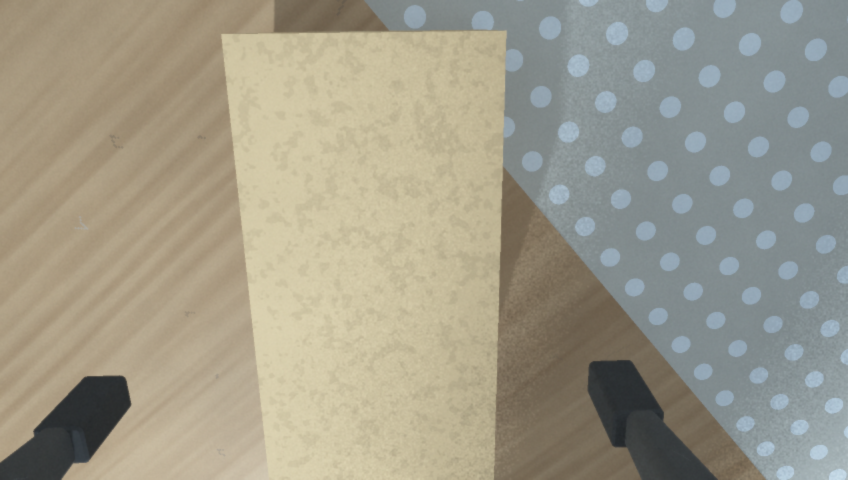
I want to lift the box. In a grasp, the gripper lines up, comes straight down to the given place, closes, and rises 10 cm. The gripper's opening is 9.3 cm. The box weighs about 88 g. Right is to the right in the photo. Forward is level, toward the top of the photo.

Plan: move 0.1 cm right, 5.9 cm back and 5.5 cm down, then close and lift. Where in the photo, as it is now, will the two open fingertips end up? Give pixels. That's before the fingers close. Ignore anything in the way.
[237, 458] and [532, 449]

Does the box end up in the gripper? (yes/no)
no

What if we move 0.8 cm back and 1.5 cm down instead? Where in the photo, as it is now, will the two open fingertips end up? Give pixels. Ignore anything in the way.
[163, 384] and [568, 372]

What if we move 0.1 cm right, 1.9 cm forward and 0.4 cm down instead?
[127, 296] and [595, 282]

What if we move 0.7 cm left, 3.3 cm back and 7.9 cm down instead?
[224, 349] and [500, 340]
